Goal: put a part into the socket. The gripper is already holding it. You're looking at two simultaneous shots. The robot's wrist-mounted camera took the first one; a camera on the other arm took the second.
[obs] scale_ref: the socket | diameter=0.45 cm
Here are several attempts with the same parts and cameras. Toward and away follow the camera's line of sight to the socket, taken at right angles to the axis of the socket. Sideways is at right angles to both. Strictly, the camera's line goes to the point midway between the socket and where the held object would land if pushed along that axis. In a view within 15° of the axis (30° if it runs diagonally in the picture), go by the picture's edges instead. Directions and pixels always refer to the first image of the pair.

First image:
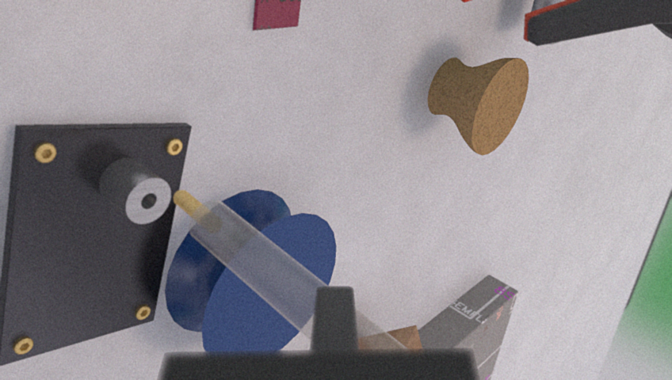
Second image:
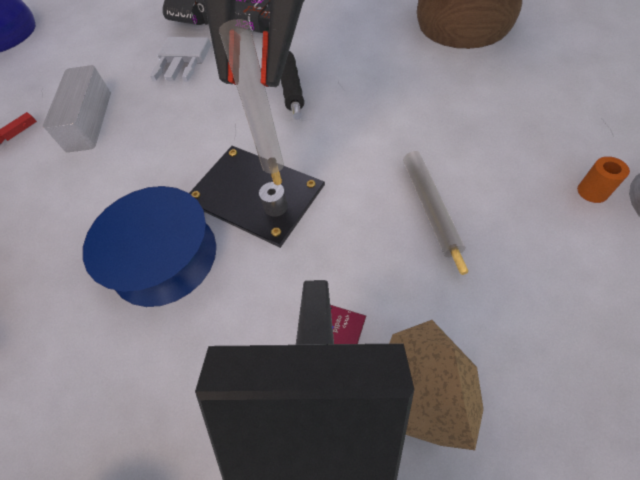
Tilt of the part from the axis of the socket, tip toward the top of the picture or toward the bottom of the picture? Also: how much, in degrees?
up, 3 deg
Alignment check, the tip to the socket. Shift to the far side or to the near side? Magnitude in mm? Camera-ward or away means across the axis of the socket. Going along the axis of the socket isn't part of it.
far side, 3.4 mm
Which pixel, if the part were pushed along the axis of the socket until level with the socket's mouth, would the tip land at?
(154, 177)
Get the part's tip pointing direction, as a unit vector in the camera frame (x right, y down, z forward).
[-0.69, -0.45, 0.56]

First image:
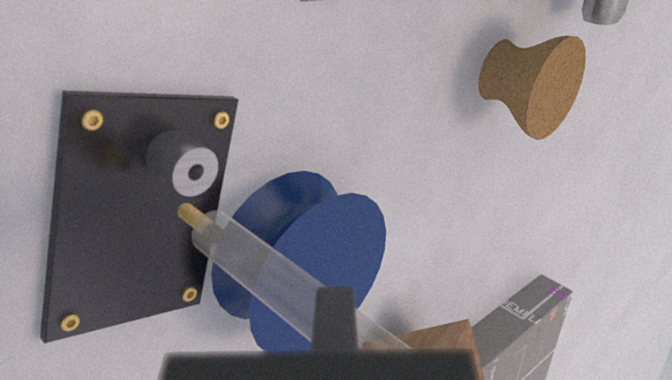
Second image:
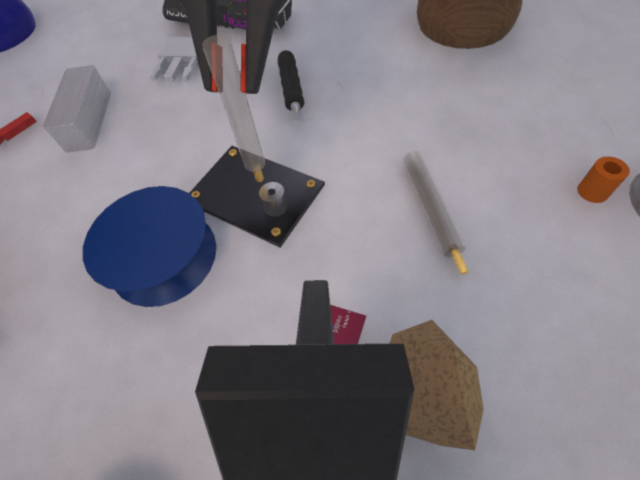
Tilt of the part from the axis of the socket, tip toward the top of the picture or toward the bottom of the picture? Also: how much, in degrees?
0 deg
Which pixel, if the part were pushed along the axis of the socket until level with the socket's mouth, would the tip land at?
(179, 206)
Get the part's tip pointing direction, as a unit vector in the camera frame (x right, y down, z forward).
[-0.69, -0.39, 0.61]

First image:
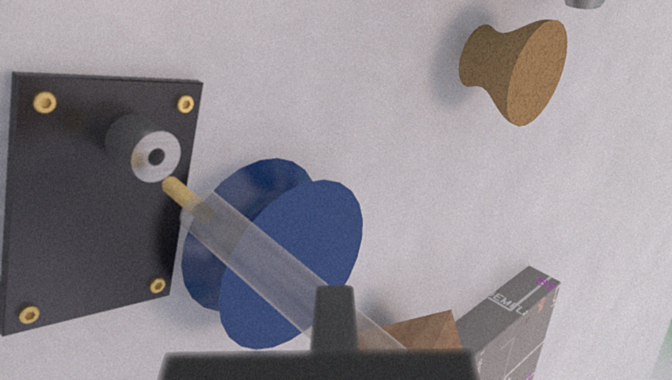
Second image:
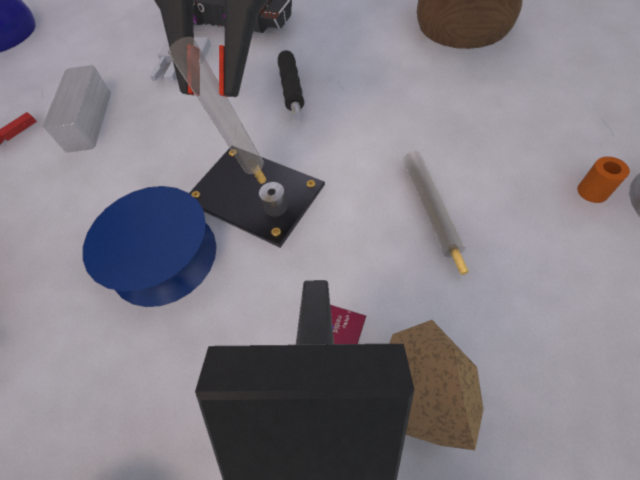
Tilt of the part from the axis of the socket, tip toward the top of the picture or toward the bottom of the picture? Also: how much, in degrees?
up, 4 deg
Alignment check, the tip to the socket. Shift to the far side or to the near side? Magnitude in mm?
near side, 2.1 mm
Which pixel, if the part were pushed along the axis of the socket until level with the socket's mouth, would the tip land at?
(153, 172)
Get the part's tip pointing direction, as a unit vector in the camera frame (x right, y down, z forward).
[-0.72, -0.51, 0.47]
